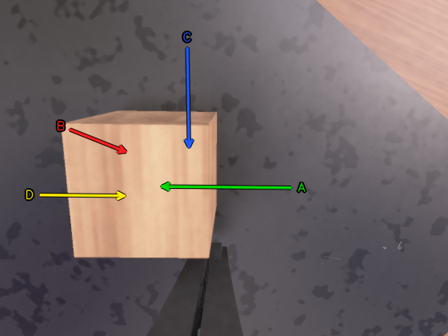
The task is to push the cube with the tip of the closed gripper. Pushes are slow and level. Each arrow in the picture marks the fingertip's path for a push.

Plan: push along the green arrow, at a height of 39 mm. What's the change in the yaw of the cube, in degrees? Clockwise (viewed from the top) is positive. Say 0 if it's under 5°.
0
